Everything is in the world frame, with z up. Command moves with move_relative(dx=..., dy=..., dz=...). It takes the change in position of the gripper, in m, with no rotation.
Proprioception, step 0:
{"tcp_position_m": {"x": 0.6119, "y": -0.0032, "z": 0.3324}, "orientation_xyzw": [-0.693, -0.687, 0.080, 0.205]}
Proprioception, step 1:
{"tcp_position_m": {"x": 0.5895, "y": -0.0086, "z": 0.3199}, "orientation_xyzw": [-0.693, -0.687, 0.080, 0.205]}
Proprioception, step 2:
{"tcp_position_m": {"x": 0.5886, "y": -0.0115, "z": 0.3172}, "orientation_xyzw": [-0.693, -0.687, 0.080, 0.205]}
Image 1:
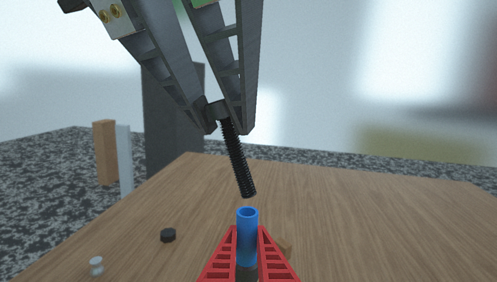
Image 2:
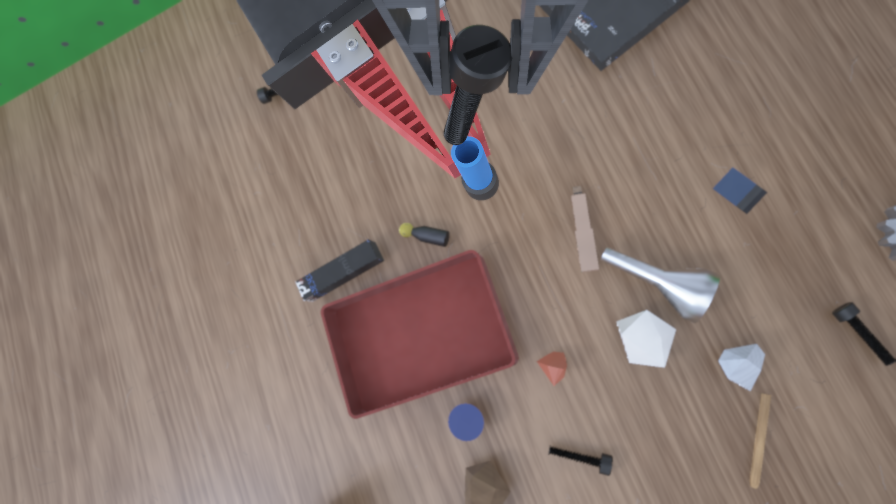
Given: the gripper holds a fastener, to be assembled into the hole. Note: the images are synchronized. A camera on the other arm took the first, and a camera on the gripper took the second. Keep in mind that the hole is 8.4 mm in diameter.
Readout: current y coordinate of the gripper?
-0.0115

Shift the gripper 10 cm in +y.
move_relative(dx=0.0000, dy=0.1000, dz=0.0000)
